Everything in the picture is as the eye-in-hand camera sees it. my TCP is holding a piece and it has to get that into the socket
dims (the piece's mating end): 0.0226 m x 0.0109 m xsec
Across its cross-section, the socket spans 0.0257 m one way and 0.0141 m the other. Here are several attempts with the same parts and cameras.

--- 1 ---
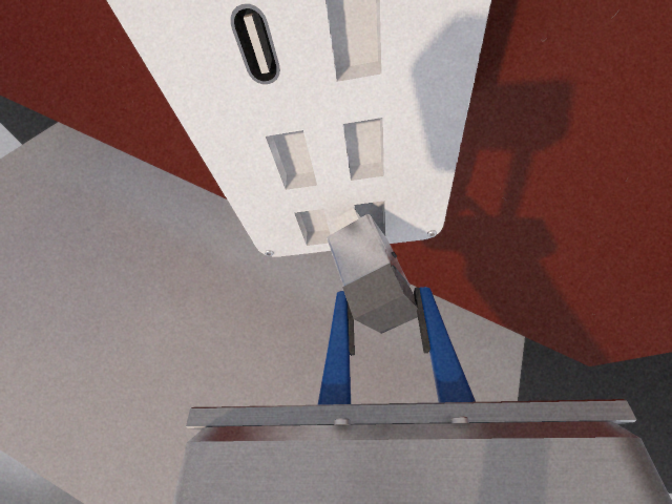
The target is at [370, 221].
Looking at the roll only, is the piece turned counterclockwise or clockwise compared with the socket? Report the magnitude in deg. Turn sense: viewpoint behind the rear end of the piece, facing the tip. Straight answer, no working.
Counterclockwise, 19°

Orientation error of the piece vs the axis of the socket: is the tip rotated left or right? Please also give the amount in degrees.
Left, 14°

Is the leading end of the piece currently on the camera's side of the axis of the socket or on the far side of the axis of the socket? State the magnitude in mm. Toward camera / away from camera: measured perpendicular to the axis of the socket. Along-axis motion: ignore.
Camera's side, 2.9 mm

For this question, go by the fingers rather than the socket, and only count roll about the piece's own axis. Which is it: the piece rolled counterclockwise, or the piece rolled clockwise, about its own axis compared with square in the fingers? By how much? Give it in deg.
Counterclockwise, 22°

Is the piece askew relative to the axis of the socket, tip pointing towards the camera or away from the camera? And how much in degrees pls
Towards, 5°

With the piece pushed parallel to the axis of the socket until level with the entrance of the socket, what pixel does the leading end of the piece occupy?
[352, 219]

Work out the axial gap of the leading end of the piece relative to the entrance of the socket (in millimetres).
2.9 mm

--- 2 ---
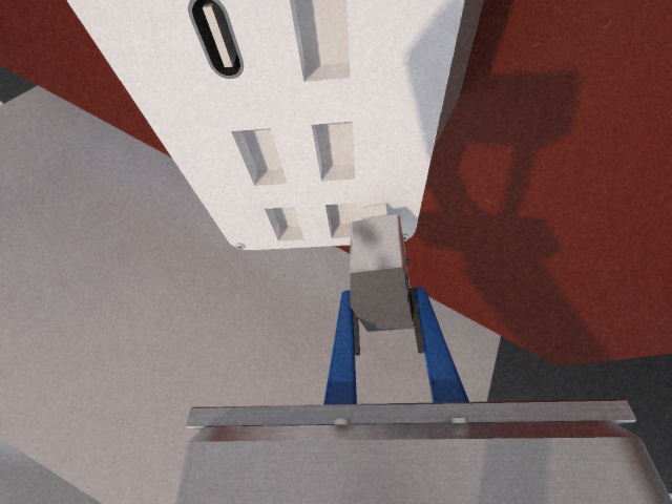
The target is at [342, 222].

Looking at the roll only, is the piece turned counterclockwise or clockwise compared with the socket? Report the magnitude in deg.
Counterclockwise, 11°

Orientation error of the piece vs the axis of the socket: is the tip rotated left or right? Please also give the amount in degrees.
Right, 1°

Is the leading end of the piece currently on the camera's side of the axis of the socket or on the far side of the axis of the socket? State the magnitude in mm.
Camera's side, 0.8 mm

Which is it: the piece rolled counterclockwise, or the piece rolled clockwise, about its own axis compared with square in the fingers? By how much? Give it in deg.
Counterclockwise, 11°

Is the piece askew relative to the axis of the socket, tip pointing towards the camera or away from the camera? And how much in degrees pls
Towards, 2°

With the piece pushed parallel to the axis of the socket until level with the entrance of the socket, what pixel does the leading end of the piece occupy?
[377, 218]

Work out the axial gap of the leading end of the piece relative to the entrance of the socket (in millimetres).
0.7 mm

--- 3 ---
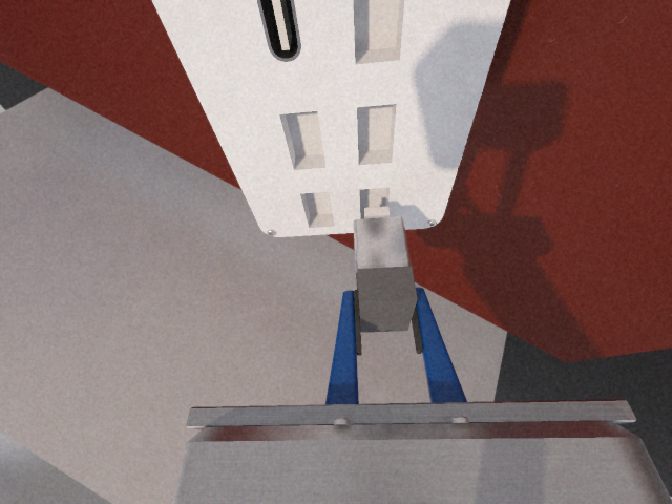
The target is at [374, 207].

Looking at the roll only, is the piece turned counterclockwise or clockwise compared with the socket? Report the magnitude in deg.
0°

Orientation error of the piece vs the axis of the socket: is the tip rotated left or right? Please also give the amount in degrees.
0°

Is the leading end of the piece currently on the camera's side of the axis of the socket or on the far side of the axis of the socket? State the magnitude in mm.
0.0 mm

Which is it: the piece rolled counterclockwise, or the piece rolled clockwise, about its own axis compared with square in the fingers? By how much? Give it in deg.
0°

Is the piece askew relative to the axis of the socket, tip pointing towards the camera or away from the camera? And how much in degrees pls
0°

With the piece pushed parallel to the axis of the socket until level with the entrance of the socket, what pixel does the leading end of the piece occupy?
[374, 207]

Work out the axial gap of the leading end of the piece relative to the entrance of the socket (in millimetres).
9.7 mm

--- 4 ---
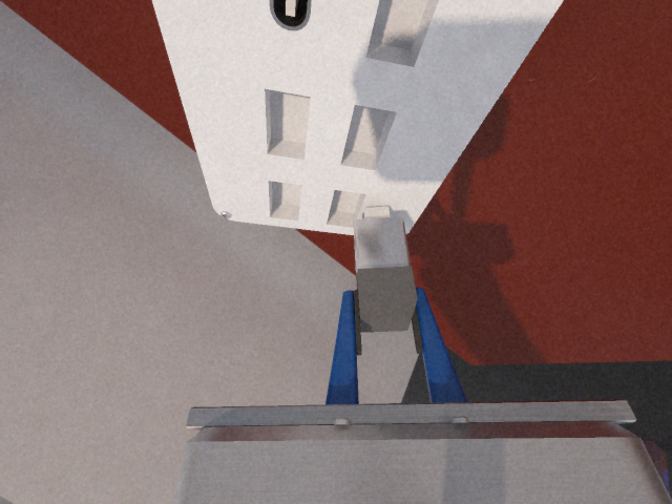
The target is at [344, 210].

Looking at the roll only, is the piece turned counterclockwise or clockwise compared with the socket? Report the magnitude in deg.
Counterclockwise, 15°

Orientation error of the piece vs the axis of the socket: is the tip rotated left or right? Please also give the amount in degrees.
Left, 2°

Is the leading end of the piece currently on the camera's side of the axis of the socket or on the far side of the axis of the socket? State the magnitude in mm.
Far side, 6.7 mm

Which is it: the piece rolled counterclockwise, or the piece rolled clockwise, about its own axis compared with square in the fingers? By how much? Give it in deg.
0°

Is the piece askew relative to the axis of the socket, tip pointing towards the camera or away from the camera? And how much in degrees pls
Away, 3°

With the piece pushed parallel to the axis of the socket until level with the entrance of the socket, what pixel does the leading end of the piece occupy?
[375, 218]

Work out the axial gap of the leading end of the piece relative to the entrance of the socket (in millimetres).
2.4 mm

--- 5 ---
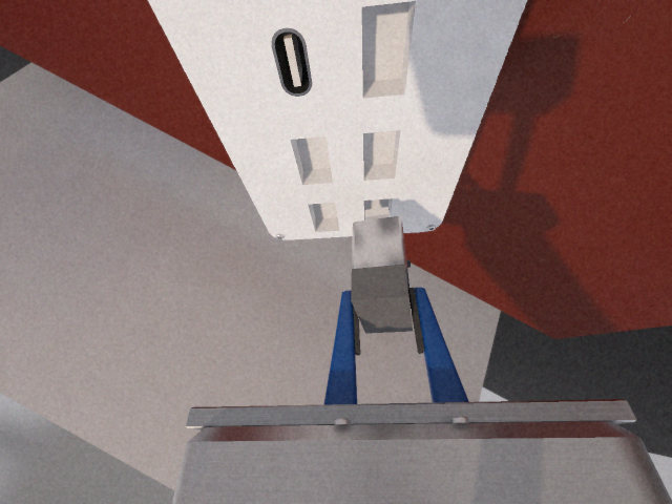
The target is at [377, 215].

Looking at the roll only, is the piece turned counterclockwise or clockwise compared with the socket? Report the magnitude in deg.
Counterclockwise, 9°

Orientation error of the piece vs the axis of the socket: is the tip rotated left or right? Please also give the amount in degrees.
Right, 2°

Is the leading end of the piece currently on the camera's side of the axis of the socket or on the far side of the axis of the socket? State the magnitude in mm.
Camera's side, 9.0 mm

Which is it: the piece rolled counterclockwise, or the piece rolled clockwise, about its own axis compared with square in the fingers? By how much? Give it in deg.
Counterclockwise, 9°

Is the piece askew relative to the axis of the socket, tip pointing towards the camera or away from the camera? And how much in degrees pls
Away, 7°

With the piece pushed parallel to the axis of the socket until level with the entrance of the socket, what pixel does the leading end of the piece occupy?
[377, 204]

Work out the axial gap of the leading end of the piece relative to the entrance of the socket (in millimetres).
11.9 mm

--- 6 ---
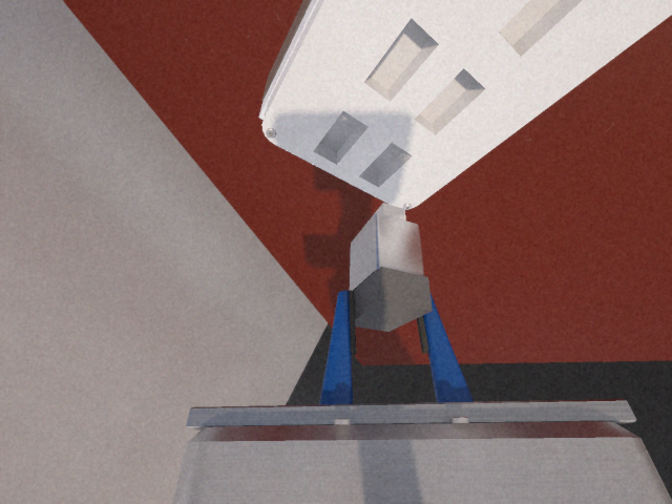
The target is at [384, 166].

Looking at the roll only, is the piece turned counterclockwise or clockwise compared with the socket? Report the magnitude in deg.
Counterclockwise, 13°

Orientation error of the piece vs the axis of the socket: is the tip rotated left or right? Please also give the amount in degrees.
Right, 3°

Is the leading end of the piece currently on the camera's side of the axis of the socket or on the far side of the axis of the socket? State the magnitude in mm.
Far side, 4.9 mm

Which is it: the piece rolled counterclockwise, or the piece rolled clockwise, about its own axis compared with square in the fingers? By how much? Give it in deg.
Clockwise, 26°

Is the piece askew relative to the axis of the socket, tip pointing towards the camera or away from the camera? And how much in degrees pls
Towards, 3°

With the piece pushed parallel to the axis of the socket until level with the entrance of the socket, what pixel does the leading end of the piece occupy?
[377, 175]

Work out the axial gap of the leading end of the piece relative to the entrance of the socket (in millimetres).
30.2 mm

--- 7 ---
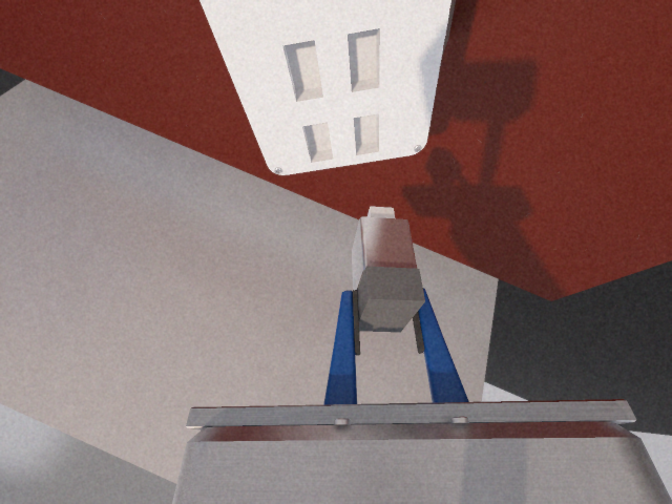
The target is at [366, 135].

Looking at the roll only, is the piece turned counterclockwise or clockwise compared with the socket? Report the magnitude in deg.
Clockwise, 12°

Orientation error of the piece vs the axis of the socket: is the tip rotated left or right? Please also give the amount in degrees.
Right, 4°

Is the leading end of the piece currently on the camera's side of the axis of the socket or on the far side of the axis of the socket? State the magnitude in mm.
Far side, 3.1 mm

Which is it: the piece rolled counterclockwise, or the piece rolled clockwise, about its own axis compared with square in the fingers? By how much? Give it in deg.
Clockwise, 11°

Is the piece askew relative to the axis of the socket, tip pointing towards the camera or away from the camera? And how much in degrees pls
Away, 4°

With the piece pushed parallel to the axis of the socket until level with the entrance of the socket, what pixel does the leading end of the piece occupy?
[359, 142]

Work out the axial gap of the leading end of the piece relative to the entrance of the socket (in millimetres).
59.3 mm
